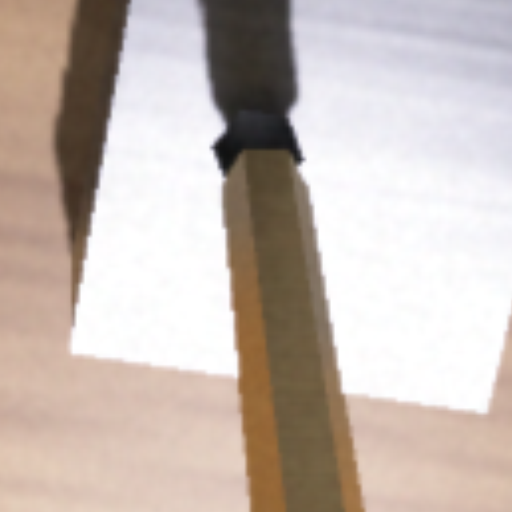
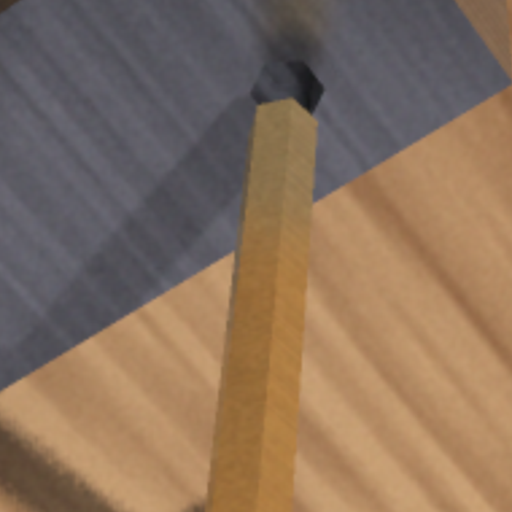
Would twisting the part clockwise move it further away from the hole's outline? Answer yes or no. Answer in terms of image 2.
No
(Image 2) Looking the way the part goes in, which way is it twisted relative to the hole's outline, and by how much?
Counterclockwise, 9°
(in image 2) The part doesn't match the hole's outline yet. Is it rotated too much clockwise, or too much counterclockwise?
It's rotated too much counterclockwise.
